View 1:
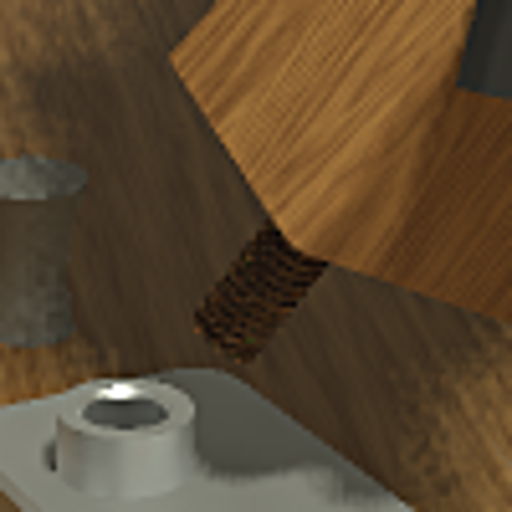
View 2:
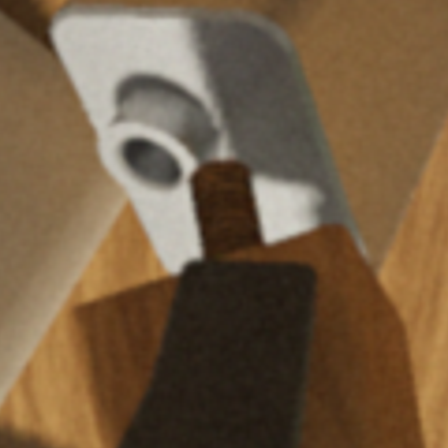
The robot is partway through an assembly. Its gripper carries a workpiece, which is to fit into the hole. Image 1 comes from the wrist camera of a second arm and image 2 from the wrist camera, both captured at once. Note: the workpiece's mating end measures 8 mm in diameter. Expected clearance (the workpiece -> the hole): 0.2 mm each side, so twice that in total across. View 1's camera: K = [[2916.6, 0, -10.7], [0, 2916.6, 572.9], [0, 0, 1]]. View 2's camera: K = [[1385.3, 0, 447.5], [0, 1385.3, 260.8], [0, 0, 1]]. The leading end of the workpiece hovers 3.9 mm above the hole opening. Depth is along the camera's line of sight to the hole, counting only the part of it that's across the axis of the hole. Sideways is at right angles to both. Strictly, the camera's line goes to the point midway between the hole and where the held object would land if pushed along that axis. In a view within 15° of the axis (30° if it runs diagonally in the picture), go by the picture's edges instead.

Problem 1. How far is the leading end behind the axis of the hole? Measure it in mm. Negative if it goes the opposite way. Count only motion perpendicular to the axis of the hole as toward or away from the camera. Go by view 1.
8.7
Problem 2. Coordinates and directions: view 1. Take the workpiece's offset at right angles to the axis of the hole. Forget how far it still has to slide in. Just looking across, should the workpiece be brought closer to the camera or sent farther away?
closer
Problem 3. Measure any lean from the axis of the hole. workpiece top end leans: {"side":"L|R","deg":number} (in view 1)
{"side":"R","deg":33.2}
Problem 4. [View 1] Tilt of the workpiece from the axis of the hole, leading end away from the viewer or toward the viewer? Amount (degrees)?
Away, 3.4°
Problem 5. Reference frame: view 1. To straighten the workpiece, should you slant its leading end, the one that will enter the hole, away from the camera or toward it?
toward
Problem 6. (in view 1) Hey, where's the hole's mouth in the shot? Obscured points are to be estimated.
[124, 407]
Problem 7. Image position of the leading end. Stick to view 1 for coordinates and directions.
[222, 338]
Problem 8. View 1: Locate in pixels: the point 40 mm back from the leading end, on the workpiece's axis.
[464, 29]
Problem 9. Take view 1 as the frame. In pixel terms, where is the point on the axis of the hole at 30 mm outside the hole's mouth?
[129, 121]
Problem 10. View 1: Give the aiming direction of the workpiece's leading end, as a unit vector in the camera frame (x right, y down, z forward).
[-0.54, 0.69, 0.48]
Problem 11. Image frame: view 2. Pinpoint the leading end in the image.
[219, 175]
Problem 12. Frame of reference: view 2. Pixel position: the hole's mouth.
[149, 164]
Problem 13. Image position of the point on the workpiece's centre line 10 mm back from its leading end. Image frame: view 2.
[233, 245]
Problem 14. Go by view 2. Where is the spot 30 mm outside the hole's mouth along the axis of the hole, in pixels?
[38, 343]
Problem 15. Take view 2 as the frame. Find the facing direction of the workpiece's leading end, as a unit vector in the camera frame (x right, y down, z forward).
[-0.24, -0.86, 0.46]
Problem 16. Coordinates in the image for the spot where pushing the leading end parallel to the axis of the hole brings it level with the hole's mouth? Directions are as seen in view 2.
[231, 153]
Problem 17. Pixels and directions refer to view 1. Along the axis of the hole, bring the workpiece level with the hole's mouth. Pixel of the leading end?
[221, 373]
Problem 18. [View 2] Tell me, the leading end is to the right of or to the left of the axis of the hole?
Right
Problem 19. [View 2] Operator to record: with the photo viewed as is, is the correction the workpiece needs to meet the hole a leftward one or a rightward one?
Leftward
